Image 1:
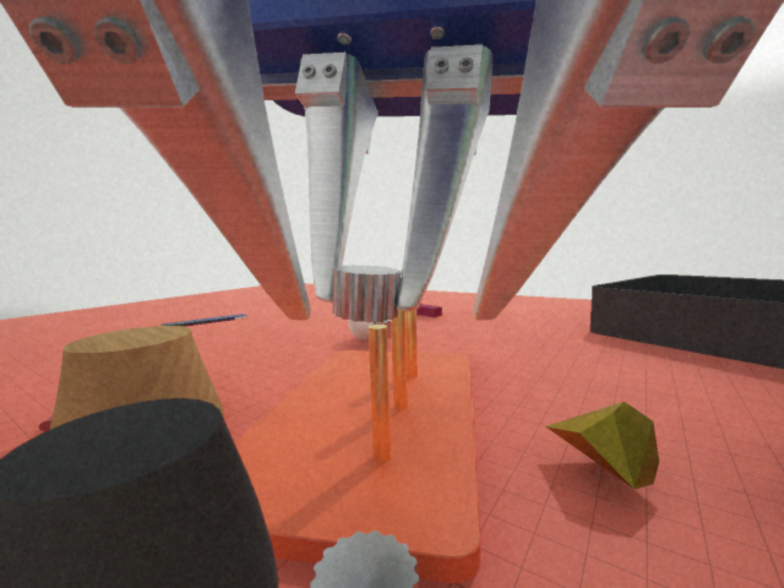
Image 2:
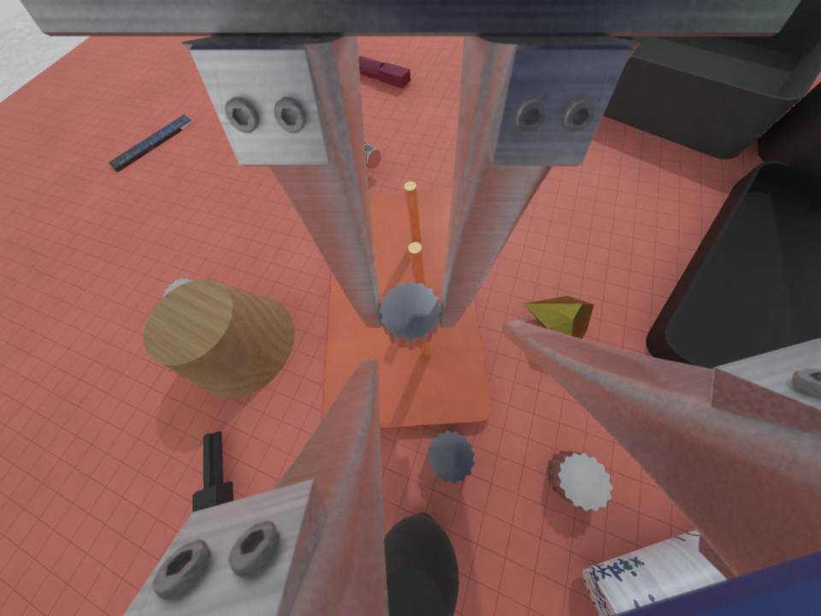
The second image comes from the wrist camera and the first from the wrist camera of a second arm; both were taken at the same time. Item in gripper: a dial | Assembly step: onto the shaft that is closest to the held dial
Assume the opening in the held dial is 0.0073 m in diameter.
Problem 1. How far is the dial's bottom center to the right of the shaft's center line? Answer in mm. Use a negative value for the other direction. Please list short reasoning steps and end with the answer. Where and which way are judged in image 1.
Bottom at (365, 313), shaft at (377, 326)
Gap along the axis ≈ 4.9 mm
Pushed straight on, it lands at (366, 326)
Its miss has a component of 11.2 px to the left
Scale that way ≈ 2.71 px/mm
Offset = 11.2 / 2.71 = 4.1 mm
So: -4.1

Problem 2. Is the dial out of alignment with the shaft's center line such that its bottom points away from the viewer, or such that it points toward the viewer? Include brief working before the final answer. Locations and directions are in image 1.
If it were straight, the dial would be seen about 79° from end-on
It's seen about 75° from end-on
Its tail end leans 79 - 75 = 4° toward the viewer, so its bottom points away from the viewer
So: Away
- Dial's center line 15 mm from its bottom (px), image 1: (367, 273)
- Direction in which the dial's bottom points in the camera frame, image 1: [-0.05, 0.98, 0.20]
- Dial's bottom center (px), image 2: (410, 322)
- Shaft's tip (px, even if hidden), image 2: (421, 326)
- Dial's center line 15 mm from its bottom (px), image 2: (410, 310)
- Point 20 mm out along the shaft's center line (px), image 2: (417, 309)
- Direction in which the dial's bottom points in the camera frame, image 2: [0.00, 0.35, 0.93]
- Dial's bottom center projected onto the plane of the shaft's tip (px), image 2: (411, 326)
